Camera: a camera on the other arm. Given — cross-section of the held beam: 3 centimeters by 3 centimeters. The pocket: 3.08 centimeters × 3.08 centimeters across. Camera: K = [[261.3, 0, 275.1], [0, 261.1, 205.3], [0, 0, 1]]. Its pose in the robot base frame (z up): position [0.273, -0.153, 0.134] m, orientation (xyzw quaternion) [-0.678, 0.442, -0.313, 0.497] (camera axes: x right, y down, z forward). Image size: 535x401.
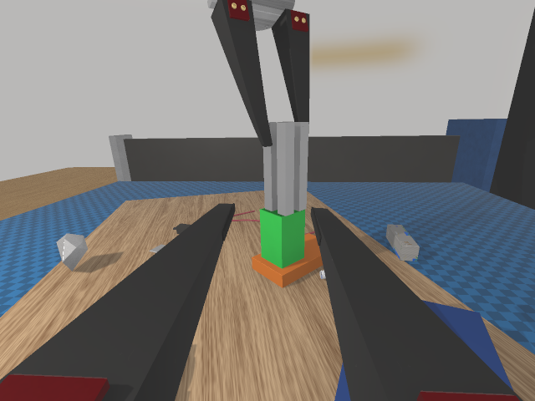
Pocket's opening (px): (282, 209)
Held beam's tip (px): (285, 208)
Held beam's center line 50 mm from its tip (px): (285, 159)
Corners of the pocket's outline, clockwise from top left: (261, 209), (283, 203), (303, 209), (281, 216)
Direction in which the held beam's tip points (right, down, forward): [0.01, 0.95, 0.32]
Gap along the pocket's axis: 0.0015 m
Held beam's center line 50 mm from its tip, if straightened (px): (285, 159)
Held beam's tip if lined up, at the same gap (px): (282, 207)
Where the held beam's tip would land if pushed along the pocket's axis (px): (285, 210)
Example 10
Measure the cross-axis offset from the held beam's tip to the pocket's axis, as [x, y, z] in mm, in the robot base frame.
[1.0, 4.0, 0.0]
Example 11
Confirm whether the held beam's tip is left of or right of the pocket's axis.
Right
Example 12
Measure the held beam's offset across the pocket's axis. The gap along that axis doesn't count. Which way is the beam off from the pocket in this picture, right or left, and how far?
Right, 3.3 mm
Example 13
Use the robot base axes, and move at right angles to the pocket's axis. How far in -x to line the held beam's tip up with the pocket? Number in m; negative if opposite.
-0.0010
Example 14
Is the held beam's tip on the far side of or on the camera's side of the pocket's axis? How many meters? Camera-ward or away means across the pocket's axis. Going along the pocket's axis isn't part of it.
Unclear from this view: probably between 0.0060 m to the camera's side and 0.0080 m to the far side. I'd look again from closer, or from another side.
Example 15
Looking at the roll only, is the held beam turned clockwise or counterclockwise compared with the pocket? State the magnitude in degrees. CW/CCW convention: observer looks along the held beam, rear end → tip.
Counterclockwise, 1°
